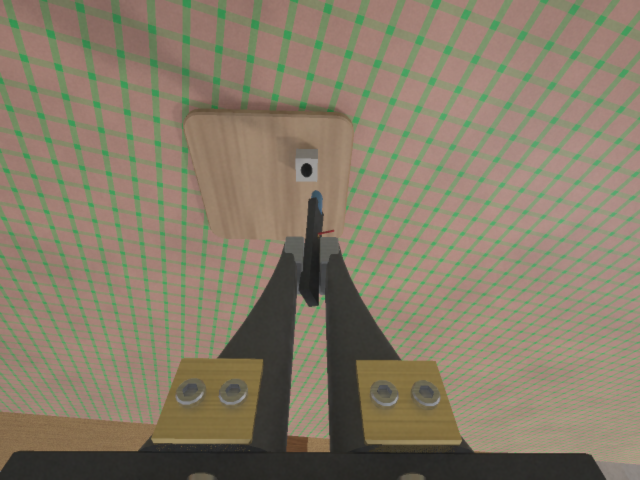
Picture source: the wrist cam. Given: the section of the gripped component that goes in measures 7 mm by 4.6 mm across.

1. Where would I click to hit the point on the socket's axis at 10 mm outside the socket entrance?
[306, 182]
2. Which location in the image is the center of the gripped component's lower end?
[317, 195]
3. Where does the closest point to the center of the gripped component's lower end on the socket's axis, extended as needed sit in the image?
[305, 194]
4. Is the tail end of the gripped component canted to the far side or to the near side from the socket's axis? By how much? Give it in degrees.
0.8° to the far side
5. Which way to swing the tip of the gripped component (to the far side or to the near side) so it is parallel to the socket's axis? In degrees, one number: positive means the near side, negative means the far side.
-0.8
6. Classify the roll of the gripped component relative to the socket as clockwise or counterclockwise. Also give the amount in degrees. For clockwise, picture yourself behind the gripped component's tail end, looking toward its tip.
20.3° counterclockwise
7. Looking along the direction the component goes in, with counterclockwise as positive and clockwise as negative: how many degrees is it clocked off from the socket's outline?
20.3°
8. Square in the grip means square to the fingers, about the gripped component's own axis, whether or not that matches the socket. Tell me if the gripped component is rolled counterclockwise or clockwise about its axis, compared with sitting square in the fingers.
Counterclockwise
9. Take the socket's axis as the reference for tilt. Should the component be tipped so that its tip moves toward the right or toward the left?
Its tip should move toward the left.
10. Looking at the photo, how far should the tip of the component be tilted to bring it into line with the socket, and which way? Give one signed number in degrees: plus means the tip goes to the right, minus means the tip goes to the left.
-2.8°
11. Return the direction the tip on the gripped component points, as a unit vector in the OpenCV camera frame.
[0.05, -0.71, 0.70]
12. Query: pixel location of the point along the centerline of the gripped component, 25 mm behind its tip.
[313, 236]
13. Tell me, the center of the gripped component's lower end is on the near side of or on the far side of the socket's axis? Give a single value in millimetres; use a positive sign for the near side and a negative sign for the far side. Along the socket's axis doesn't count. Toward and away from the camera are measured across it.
0
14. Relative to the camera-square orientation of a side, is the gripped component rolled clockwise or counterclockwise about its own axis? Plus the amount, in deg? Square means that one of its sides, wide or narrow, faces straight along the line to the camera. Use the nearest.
22.6° counterclockwise
